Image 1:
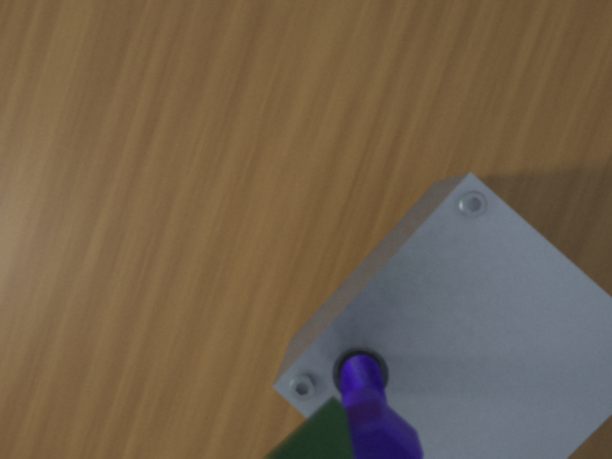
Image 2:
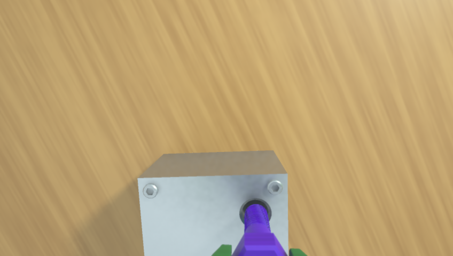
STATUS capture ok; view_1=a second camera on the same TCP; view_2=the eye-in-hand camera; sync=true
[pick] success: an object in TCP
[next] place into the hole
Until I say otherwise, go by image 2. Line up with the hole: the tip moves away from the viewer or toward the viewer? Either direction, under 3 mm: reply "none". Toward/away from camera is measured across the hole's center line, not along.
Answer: none

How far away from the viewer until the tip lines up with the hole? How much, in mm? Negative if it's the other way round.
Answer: -0.4

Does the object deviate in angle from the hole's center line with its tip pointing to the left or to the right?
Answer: right

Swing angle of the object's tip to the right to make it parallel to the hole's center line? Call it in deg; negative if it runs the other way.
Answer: -1.9

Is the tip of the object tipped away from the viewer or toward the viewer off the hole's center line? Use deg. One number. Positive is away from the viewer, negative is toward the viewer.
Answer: 2.6

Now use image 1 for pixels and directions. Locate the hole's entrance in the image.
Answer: (360, 374)

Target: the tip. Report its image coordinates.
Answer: (360, 373)

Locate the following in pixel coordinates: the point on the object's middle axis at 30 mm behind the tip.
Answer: (367, 437)

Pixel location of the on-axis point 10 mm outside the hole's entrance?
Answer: (362, 389)

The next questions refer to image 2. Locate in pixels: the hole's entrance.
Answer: (255, 213)

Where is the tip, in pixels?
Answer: (255, 214)

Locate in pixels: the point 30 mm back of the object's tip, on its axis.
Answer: (259, 252)

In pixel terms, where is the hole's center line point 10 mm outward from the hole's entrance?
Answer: (257, 224)

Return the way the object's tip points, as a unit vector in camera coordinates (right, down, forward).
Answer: [0.07, -0.10, 0.99]

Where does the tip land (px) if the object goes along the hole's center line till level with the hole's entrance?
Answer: (255, 214)

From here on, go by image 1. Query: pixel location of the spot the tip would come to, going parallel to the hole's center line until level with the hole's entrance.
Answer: (360, 372)

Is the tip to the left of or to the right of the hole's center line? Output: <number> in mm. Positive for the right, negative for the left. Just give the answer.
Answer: 0.1
